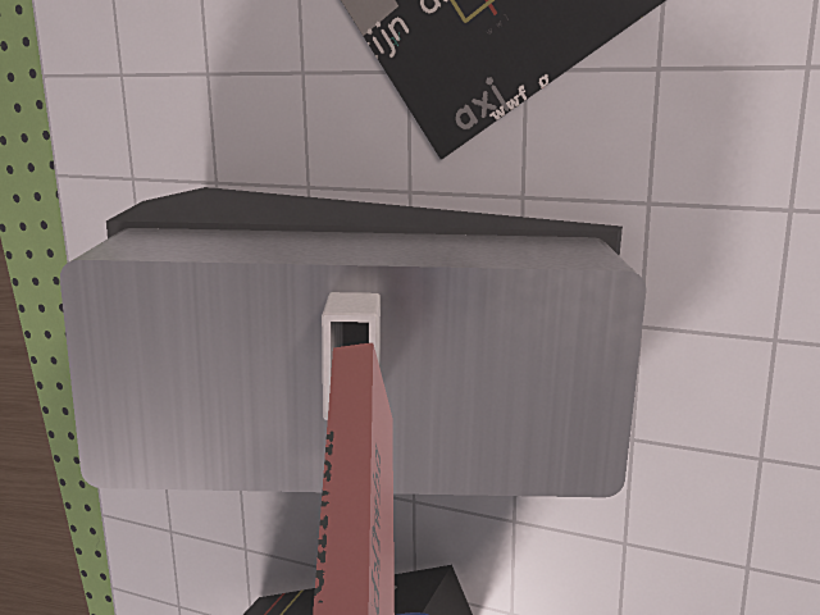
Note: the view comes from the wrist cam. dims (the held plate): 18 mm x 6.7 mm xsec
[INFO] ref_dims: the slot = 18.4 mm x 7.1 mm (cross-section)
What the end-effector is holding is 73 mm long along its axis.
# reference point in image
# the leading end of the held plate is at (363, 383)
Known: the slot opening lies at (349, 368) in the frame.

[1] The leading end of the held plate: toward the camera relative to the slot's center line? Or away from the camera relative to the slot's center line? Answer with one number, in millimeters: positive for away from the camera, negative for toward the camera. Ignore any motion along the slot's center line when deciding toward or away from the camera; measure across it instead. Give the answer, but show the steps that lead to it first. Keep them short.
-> Leading end at (363, 383), slot at (349, 368)
Gap along the axis ≈ 14.5 mm
Pushed straight in, it lands at (368, 353)
Its miss has a component of 17.6 px toward the camera
Scale that way ≈ 5.0 px/mm
Offset = 17.6 / 5.0 = 3.5 mm
=> -3.5

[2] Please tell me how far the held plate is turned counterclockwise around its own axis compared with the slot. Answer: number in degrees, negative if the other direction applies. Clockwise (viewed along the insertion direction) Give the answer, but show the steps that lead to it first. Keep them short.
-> Across its leading end, its midline runs from (344, 386) to (383, 380)
Matched to the slot, that would run from (344, 383) to (383, 383)
So it's rolled about 11° counterclockwise
=> 11

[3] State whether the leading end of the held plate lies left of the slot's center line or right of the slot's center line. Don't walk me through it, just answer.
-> right

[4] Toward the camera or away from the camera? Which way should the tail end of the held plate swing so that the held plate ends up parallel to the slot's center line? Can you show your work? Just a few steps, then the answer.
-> Leading end at (363, 383)
30 mm back along its center line: (359, 533)
If it were straight, that would be at (352, 469)
The difference has a component of 70.2 px away from the camera
At about 6.44 px/mm, that's 70.2 / 6.44 = 10.9 mm
Its tail end leans asin(10.9 / 30) = 21° that way, so its leading end points toward the camera
=> toward

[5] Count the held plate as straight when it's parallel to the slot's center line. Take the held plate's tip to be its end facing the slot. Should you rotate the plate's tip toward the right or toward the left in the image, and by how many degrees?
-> Toward the right, 5°

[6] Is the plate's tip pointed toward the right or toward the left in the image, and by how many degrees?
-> Toward the left, 5°

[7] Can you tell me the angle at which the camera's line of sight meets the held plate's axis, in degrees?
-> 44 degrees

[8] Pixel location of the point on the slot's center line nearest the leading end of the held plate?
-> (343, 399)
